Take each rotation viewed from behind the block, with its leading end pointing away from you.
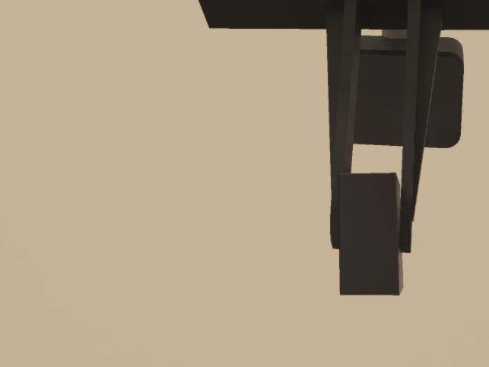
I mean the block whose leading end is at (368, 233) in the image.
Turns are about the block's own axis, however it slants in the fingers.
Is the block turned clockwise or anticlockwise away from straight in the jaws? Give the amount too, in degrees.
clockwise, 3°
